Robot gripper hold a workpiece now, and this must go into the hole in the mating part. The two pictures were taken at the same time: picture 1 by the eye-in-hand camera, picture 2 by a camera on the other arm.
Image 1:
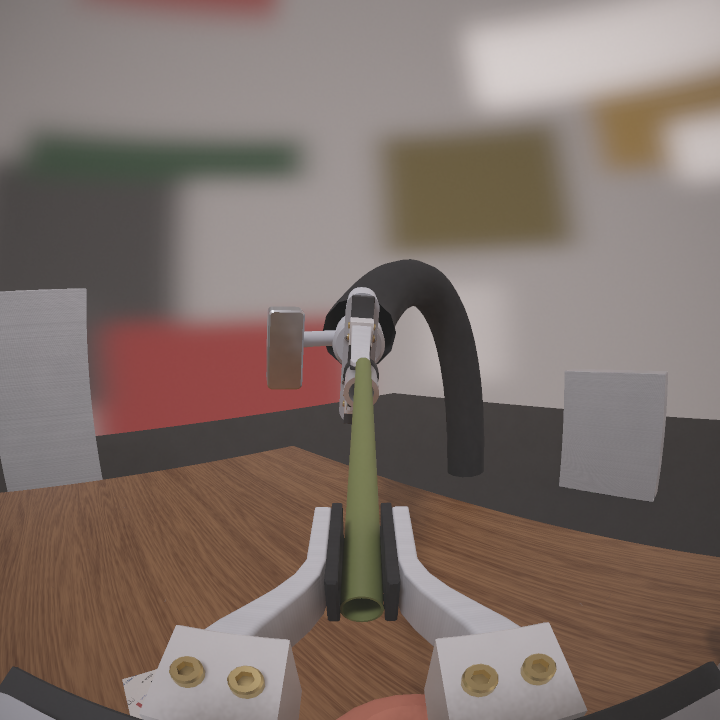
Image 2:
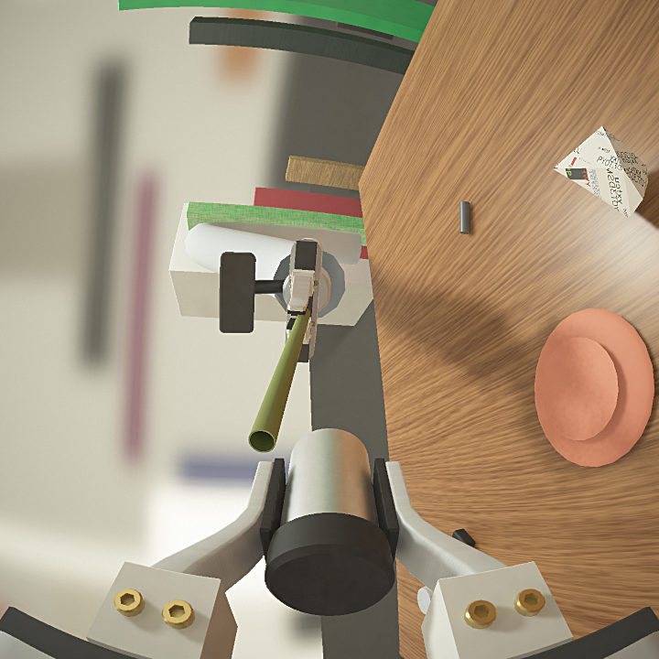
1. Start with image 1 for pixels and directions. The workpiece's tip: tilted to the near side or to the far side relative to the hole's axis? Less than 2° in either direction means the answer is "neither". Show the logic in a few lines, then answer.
Tip at (363, 364)
50 mm back along its center line: (363, 398)
If it were straight, that would be at (364, 396)
The difference has a component of 1.4 px to the far side
At about 2.22 px/mm, that's 1.4 / 2.22 = 0.6 mm
Its back end leans asin(0.6 / 50) = 1° that way, so its tip points to the near side
Answer: neither
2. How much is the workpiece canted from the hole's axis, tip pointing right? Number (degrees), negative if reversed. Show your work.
Tip at (363, 364)
50 mm back along its center line: (363, 398)
If it were straight, that would be at (364, 396)
The difference has a component of 1.2 px left
At about 2.37 px/mm, that's 1.2 / 2.37 = 0.5 mm
Its back end leans asin(0.5 / 50) = 1° that way, so its tip points right
Answer: 1
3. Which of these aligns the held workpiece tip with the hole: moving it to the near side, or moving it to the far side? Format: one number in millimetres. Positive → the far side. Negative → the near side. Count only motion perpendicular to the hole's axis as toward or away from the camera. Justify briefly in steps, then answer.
Image 1: tip at (363, 364), hole at (361, 393)
Image 2: tip at (261, 441), hole at (329, 460)
Let g be the gap along the axis, d the offset away from image 1's camera, and s the offset to the right in image 1
s ≈ 1.5 mm
In image 1 it looks -15.4 mm out along the axis: 0.34 g + 0.94 d - 0.01 s = -15.4
In image 2 it looks 5.2 mm out along the axis: 0.59 g - 0.08 d - 0.81 s = 5.2
Solving: g = 8.2 mm, d = -19.4 mm
Answer: 19.4
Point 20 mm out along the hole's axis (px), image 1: (361, 405)
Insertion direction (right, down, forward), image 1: [0.00, -0.26, 0.97]
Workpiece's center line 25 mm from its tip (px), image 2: (274, 402)
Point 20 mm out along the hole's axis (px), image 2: (329, 423)
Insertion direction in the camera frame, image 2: [0.00, 0.26, -0.96]
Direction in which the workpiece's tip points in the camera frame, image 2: [-0.01, 0.27, -0.96]
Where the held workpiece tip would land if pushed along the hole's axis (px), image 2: (256, 457)
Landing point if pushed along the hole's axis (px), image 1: (363, 360)
